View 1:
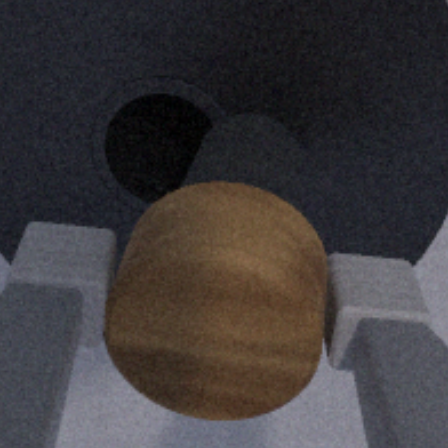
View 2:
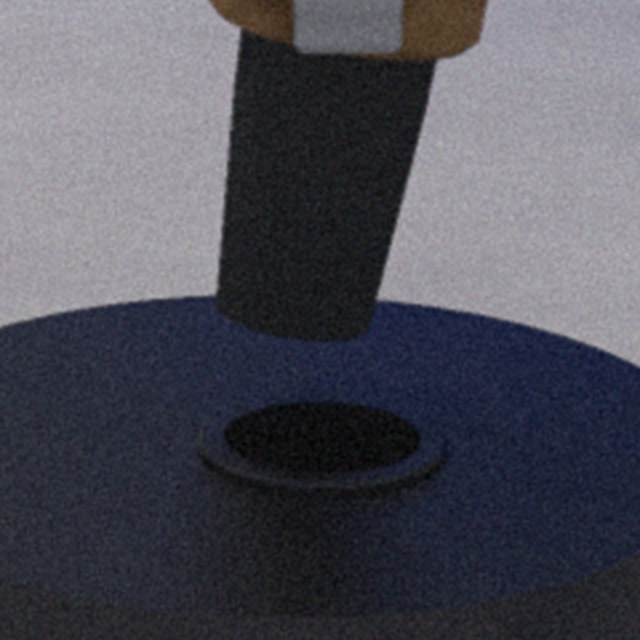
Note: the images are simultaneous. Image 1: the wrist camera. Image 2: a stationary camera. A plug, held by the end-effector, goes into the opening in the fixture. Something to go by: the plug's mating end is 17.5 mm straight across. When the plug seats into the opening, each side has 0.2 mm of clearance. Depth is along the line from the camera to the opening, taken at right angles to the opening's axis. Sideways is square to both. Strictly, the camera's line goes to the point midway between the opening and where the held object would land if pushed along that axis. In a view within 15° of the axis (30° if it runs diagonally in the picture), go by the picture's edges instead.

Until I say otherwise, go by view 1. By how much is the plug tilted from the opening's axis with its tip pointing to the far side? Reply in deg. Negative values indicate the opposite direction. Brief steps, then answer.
If it were straight, the plug would be seen about 21° from end-on
It's seen about 29° from end-on
Its rear end leans 29 - 21 = 8° to the far side, so its tip points to the near side
Final answer: -8
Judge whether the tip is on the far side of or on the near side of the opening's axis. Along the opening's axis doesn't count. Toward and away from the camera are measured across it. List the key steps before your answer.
View 1: tip at (250, 159), opening at (162, 150)
View 2: tip at (292, 314), opening at (322, 436)
Let g be the gap along the axis, d the offset away from view 1's camera, and s the offset to the right in view 1
s ≈ 12.5 mm
In view 1 it looks -4.6 mm out along the axis: 0.38 g + 0.92 d - 0.1 s = -4.6
In view 2 it looks 11.4 mm out along the axis: 0.93 g - 0.09 d + 0.35 s = 11.4
Solving: g = 6.9 mm, d = -6.5 mm
Final answer: near side
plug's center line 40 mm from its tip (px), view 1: (213, 331)
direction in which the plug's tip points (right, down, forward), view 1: [0.09, -0.56, 0.83]
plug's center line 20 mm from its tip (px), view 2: (328, 103)
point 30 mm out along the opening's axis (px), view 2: (332, 103)
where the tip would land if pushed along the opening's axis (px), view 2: (290, 383)
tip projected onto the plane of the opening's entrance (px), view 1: (255, 143)
